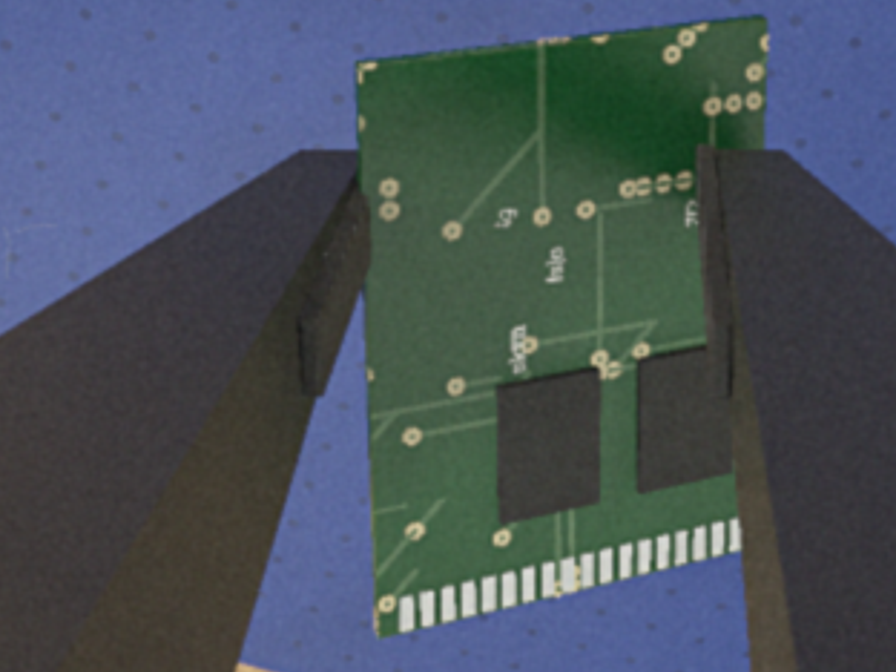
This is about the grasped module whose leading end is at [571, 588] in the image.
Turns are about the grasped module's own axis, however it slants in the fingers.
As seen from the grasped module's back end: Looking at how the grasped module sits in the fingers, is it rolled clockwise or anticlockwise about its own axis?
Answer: anticlockwise
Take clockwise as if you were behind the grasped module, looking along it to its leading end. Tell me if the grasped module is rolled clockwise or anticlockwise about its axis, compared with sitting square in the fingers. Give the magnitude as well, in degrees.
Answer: 22 deg anticlockwise
